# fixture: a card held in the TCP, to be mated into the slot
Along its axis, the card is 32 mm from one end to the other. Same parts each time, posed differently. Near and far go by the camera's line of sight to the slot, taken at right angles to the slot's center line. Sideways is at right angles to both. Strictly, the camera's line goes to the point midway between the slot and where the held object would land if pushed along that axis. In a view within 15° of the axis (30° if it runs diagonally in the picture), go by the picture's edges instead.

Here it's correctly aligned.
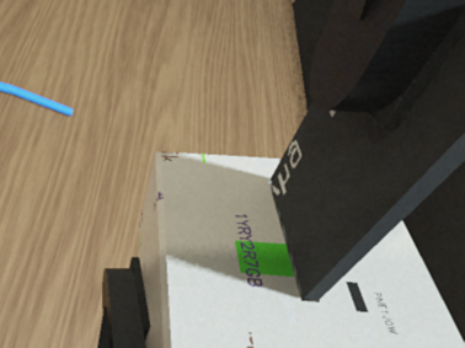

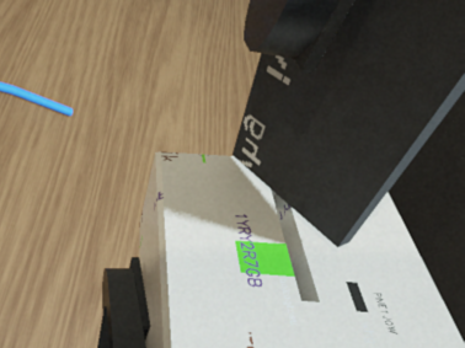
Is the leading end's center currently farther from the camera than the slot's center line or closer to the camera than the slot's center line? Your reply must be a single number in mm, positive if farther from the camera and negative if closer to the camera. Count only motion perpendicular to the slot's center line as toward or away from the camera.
6
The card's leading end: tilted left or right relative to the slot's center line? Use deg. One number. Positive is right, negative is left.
5
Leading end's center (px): (284, 195)
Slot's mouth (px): (291, 233)
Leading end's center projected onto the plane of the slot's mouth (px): (280, 201)

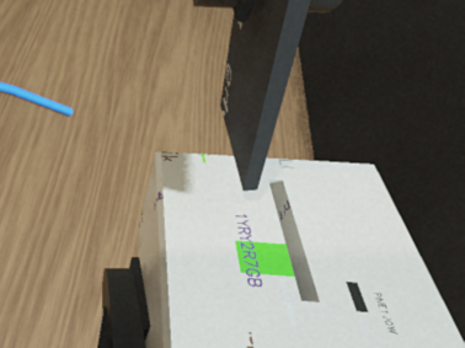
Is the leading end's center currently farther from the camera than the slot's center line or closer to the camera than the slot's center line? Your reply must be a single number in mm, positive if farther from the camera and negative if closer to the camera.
12
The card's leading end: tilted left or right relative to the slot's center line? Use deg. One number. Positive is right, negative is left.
10
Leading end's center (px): (236, 144)
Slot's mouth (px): (291, 233)
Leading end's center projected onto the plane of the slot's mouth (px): (230, 159)
